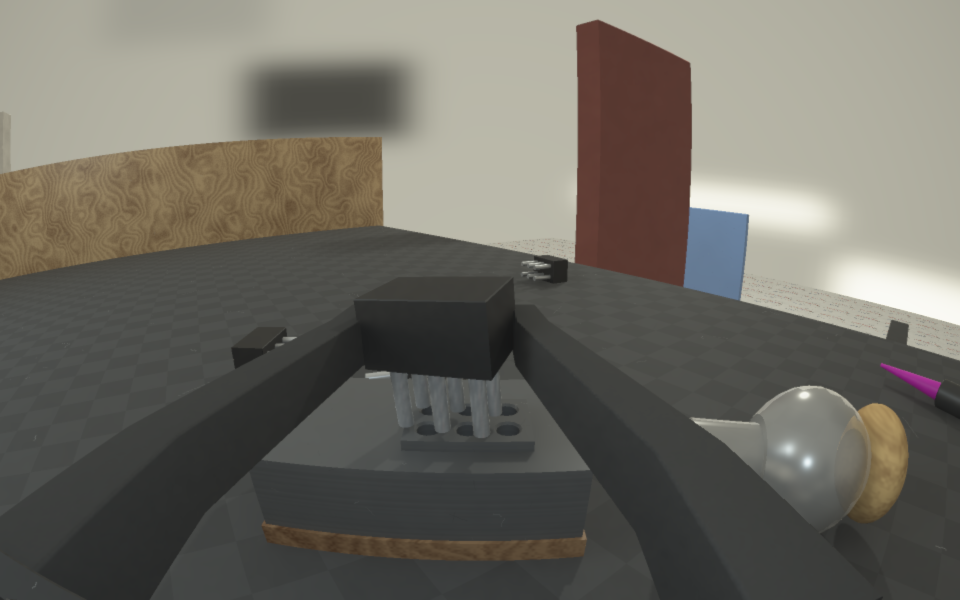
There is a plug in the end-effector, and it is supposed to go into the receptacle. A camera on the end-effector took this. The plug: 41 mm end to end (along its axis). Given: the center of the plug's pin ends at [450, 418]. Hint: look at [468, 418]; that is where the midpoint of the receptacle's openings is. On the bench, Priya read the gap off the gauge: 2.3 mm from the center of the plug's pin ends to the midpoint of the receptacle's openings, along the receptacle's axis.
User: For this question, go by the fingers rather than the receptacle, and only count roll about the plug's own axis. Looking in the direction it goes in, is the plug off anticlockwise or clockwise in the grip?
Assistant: clockwise

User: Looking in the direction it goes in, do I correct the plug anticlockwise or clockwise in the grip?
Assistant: anticlockwise

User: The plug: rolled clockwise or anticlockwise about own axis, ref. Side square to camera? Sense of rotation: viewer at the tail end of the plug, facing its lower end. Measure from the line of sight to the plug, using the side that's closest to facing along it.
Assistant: clockwise

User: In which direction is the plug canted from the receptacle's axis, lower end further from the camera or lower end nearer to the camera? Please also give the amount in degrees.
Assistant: 0 degrees

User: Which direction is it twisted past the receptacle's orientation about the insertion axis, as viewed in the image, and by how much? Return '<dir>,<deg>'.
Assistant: clockwise,19

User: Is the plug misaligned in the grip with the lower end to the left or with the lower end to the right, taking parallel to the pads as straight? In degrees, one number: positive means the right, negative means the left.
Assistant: 5

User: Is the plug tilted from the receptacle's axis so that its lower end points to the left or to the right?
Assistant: right

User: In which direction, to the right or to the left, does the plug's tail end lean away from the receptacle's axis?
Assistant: left

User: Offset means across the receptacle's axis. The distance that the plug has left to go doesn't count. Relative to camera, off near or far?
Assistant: Near

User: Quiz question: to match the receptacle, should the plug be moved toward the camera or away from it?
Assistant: Away from it

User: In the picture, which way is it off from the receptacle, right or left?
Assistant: left
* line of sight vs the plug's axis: 60 degrees
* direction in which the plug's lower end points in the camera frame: [0.08, 0.96, 0.27]
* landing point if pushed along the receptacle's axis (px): [450, 425]
